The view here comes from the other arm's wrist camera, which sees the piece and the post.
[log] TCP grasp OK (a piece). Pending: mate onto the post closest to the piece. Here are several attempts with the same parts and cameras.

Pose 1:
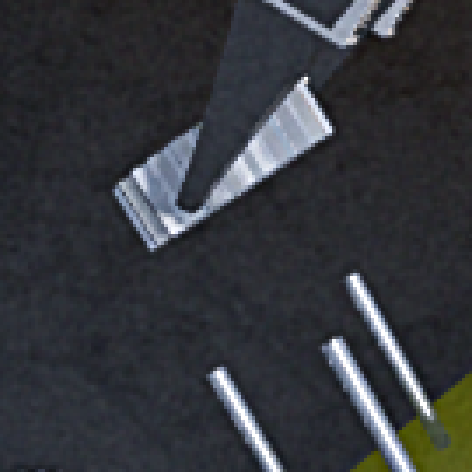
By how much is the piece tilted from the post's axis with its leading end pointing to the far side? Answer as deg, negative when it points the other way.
-2.3
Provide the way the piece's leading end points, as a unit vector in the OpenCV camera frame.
[0.54, 0.83, 0.10]
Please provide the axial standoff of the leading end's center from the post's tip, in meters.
0.044 m

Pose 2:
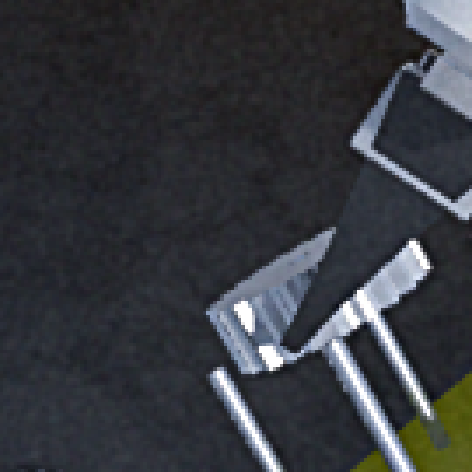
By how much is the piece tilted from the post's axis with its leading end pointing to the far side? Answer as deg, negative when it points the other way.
0.7
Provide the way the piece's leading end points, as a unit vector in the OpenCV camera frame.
[0.52, 0.84, 0.16]
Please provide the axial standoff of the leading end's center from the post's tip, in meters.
0.005 m

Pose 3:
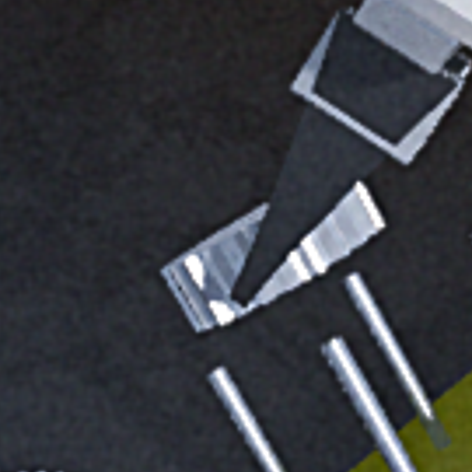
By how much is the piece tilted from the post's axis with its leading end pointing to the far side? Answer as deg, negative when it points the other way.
0.0
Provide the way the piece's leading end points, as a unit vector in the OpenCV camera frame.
[0.51, 0.85, 0.14]
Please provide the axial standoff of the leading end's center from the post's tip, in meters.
0.020 m

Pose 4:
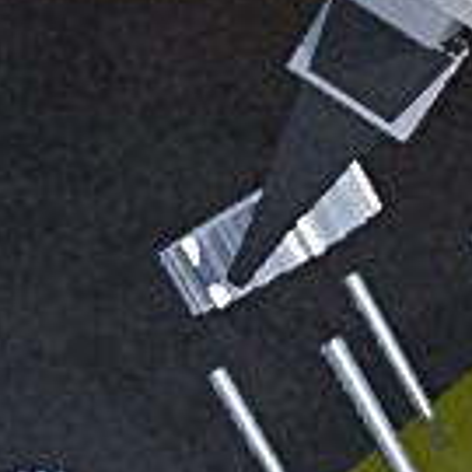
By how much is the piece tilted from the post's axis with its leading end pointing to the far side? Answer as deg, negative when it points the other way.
0.0
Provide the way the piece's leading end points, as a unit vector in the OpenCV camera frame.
[0.51, 0.85, 0.14]
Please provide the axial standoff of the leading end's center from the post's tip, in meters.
0.024 m

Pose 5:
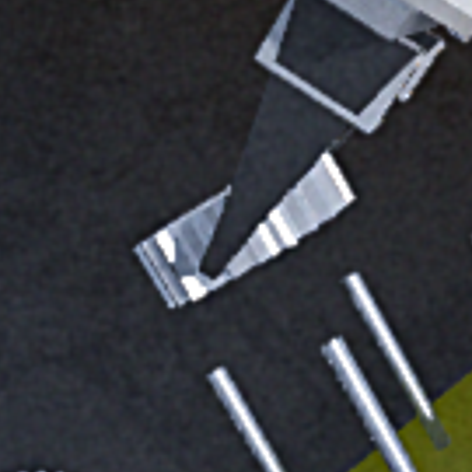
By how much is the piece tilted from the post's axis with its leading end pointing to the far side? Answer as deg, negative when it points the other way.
0.4
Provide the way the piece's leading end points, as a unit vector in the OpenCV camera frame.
[0.52, 0.84, 0.15]
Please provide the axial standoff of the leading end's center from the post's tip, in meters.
0.028 m

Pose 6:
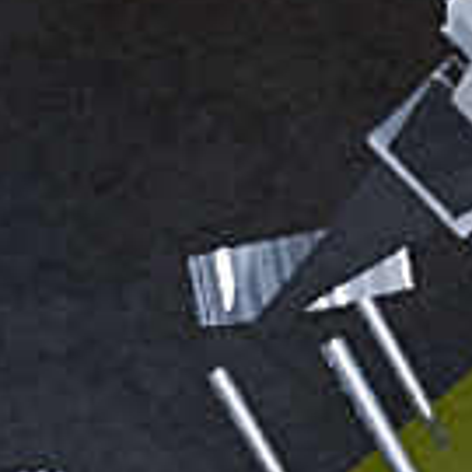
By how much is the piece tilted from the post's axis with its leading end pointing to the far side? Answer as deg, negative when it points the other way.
-5.0
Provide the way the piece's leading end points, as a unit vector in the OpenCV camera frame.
[0.19, 0.97, 0.11]
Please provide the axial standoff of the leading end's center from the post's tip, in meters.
0.012 m

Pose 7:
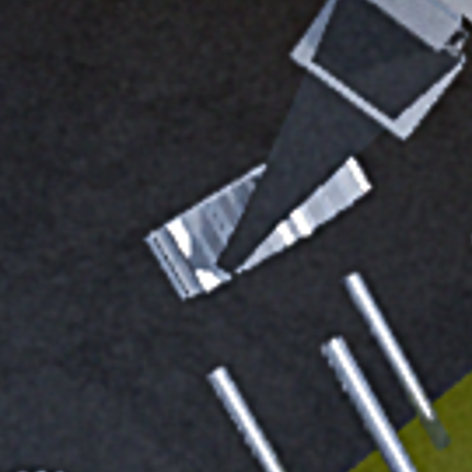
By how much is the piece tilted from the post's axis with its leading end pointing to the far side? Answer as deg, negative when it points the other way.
0.4
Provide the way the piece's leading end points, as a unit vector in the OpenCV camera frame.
[0.52, 0.84, 0.15]
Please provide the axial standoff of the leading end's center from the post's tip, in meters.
0.029 m

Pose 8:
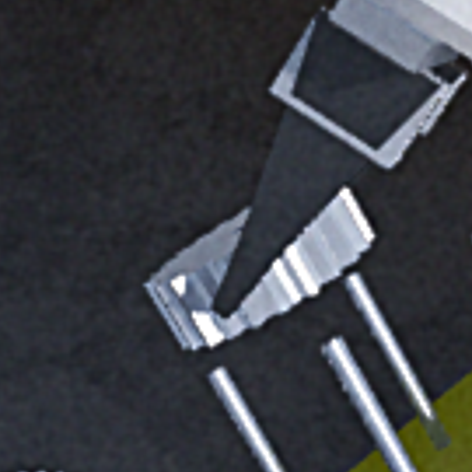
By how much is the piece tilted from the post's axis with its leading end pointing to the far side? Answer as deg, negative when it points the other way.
4.8
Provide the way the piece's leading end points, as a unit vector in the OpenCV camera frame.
[0.52, 0.82, 0.22]
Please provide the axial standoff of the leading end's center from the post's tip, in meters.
0.020 m
